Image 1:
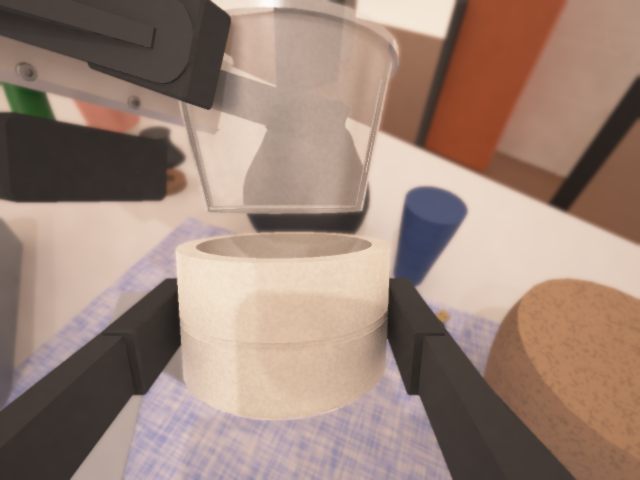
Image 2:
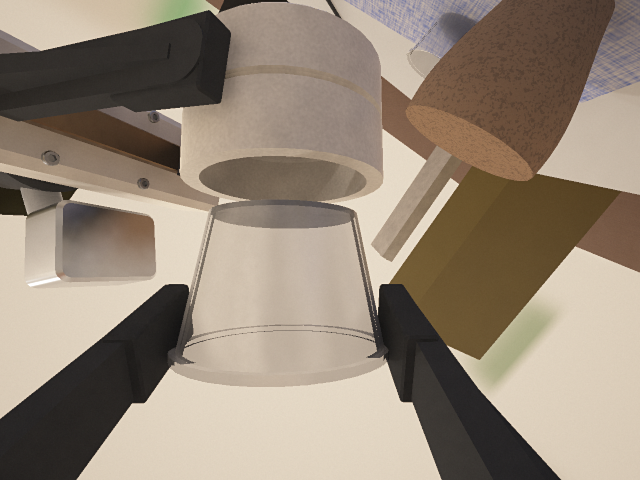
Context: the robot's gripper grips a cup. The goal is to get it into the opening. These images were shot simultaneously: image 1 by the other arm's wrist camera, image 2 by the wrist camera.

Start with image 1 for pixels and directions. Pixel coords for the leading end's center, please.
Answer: (285, 210)

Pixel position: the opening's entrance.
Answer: (286, 242)

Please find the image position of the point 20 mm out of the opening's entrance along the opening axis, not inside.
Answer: (285, 164)

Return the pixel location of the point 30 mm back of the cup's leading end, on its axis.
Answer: (284, 87)

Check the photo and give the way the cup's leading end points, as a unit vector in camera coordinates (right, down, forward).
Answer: [0.00, 0.99, 0.13]

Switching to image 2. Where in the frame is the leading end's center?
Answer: (284, 215)

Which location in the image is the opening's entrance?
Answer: (285, 185)

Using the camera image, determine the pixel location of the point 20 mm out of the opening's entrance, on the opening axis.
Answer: (284, 258)

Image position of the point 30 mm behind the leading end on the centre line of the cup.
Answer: (283, 328)

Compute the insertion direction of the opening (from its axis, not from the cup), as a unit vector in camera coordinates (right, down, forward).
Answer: [0.00, -0.99, 0.10]

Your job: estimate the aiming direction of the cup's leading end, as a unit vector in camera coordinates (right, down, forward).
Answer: [0.00, -0.99, 0.10]

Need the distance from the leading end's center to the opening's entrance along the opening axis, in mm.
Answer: 8.5 mm

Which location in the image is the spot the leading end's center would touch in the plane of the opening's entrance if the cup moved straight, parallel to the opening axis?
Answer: (285, 185)

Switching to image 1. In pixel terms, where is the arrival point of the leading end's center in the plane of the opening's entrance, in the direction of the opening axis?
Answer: (286, 242)

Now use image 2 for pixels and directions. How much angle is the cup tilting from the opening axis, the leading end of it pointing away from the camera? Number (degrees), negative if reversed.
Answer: 0

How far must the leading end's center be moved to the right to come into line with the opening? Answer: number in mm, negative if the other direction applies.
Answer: 0.0
